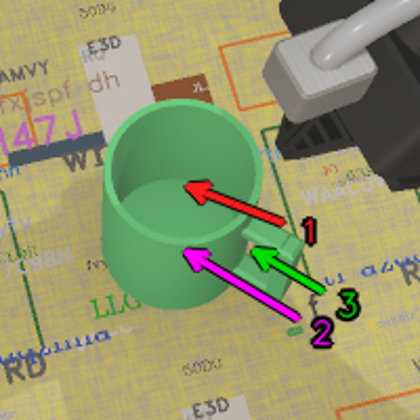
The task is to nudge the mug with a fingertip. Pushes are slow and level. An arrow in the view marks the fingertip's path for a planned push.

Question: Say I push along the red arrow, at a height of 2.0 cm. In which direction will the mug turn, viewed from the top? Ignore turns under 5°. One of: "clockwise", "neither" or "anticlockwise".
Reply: anticlockwise
